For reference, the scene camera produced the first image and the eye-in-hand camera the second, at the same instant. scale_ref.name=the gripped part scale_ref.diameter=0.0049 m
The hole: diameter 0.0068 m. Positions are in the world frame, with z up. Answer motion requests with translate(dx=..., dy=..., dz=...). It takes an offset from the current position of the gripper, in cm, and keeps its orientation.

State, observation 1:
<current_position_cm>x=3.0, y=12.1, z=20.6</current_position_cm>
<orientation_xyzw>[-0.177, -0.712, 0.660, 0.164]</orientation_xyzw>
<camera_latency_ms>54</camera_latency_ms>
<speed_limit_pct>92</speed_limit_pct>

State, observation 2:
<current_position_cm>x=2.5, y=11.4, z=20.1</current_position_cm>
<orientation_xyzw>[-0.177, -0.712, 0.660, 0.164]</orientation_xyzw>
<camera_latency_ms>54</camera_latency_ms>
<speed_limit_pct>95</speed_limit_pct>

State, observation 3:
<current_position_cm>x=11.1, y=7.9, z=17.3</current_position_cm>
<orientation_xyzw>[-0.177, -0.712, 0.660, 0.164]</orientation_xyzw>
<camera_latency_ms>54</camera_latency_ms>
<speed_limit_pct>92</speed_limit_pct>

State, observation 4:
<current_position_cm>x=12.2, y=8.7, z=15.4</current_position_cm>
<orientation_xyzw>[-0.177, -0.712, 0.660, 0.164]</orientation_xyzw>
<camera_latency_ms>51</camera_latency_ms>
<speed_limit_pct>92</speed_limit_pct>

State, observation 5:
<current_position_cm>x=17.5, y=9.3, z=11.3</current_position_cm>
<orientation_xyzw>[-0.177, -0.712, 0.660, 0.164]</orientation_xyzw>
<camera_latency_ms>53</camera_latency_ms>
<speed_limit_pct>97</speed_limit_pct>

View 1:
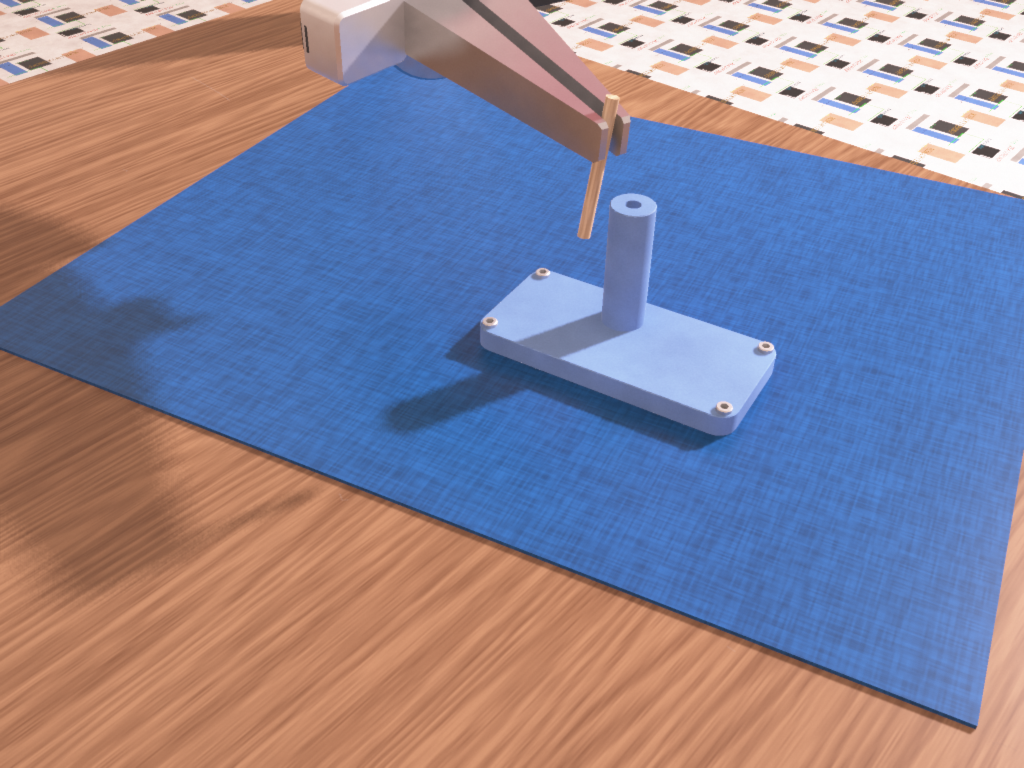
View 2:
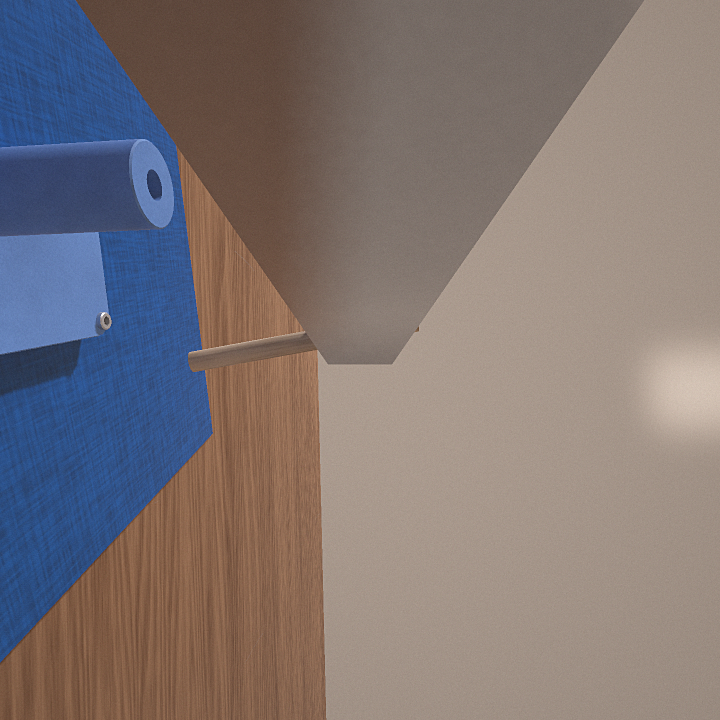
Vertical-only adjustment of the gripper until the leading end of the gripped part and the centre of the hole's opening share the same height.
translate(dx=0.0, dy=0.0, dz=-0.5)

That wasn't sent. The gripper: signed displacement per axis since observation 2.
x=15.0, y=-2.1, z=-8.8

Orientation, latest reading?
[-0.177, -0.712, 0.660, 0.164]
